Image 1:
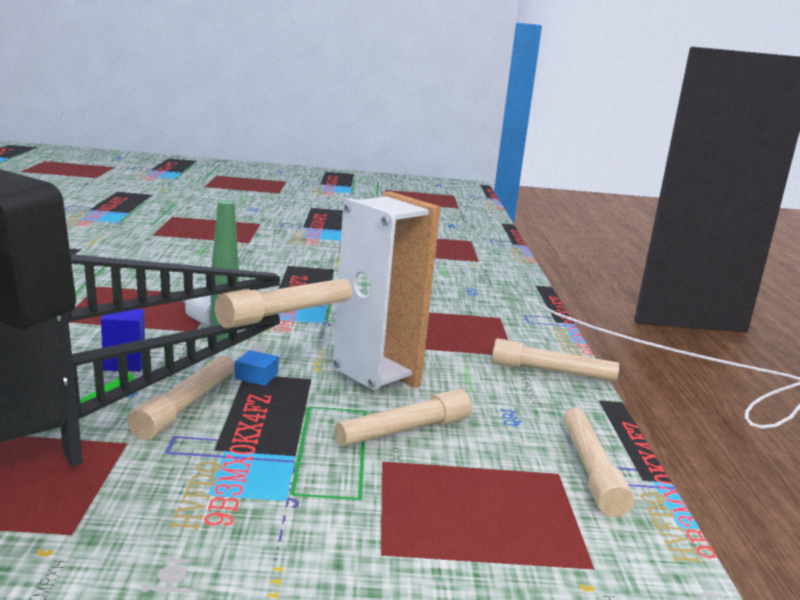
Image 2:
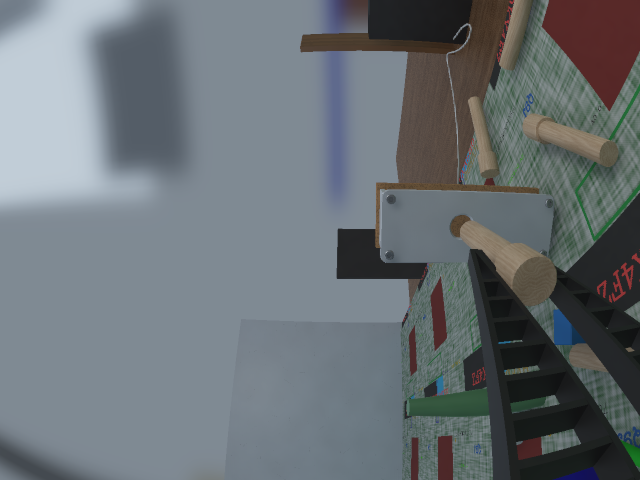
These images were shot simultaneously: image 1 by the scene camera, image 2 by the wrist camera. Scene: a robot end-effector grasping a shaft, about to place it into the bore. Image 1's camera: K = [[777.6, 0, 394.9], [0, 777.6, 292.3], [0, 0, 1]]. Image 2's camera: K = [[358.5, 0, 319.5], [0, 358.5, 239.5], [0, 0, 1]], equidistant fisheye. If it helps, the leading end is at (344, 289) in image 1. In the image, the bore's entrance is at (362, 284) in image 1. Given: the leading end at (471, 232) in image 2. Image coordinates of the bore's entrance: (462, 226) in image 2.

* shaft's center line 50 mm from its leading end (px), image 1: (281, 300)
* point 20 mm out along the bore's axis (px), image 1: (338, 290)
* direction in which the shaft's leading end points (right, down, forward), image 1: [0.68, -0.13, 0.72]
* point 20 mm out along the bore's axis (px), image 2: (472, 234)
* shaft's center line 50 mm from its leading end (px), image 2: (499, 253)
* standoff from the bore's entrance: 14.9 mm
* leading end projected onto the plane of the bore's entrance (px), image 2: (463, 226)
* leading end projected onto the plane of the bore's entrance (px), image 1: (362, 285)
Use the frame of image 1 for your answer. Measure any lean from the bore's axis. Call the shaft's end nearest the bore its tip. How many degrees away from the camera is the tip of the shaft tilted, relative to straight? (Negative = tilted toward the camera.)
4°
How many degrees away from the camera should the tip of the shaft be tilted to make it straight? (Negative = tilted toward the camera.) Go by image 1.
-4°
